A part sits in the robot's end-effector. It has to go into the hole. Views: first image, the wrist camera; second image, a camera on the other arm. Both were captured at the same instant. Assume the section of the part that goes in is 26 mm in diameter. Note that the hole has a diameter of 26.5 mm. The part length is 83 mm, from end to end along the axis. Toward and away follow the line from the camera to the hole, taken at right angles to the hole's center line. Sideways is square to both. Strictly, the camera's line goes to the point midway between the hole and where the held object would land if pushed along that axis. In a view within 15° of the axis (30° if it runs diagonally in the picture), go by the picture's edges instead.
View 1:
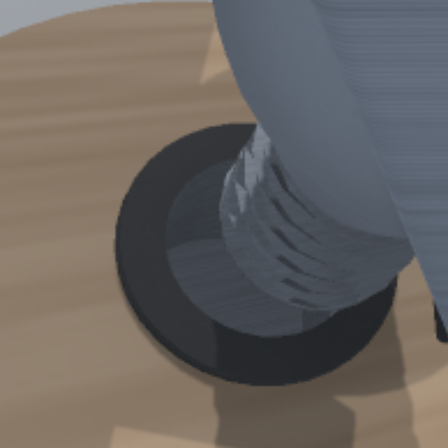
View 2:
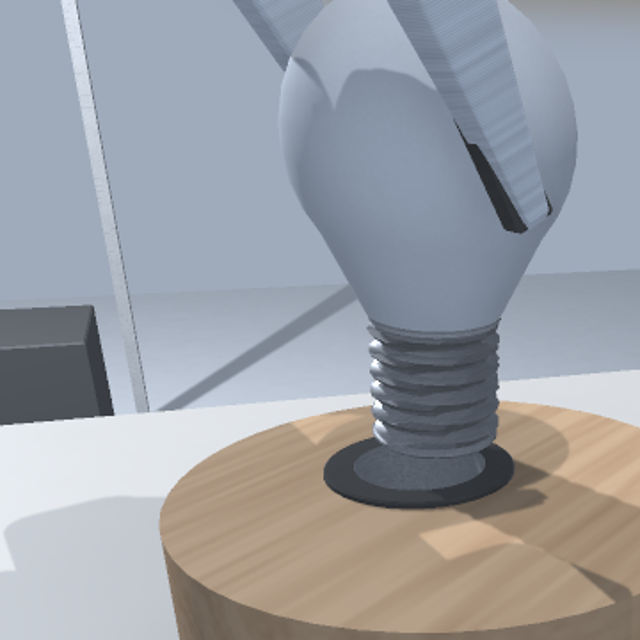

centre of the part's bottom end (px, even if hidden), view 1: (312, 222)
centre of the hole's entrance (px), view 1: (266, 241)
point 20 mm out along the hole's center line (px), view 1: (314, 168)
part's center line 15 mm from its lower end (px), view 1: (350, 173)
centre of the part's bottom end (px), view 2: (436, 434)
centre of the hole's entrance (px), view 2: (420, 463)
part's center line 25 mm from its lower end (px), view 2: (434, 315)
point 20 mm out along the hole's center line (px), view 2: (415, 368)
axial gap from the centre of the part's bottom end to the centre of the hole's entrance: 5 mm
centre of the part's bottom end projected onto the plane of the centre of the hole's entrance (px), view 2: (437, 457)
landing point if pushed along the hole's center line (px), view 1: (301, 239)
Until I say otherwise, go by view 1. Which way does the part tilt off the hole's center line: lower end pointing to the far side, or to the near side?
far side
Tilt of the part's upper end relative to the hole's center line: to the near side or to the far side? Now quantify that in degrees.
near side, 3 degrees
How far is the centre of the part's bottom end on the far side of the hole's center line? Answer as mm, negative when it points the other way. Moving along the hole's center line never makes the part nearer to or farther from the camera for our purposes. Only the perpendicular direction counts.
3
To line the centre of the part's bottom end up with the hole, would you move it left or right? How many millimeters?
left, 4 mm
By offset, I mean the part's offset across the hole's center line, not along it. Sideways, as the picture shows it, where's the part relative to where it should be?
Too far right
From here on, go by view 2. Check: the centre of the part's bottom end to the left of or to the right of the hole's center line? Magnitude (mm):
right, 3 mm
